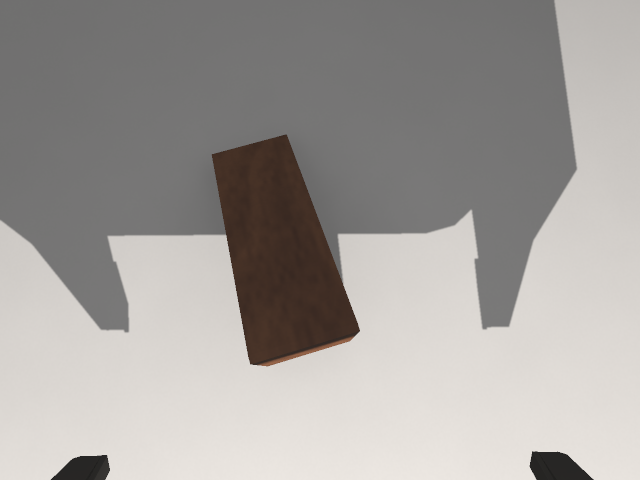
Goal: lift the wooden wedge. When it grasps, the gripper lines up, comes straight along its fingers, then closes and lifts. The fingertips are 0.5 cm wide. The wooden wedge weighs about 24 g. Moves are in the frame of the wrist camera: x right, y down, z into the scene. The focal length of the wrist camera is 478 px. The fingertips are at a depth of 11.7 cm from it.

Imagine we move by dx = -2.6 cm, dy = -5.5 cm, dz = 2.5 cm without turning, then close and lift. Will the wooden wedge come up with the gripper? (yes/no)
yes

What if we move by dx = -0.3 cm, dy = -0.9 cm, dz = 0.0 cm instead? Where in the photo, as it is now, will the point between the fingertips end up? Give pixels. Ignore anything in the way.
(308, 424)

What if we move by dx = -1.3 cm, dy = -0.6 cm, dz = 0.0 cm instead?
(268, 434)
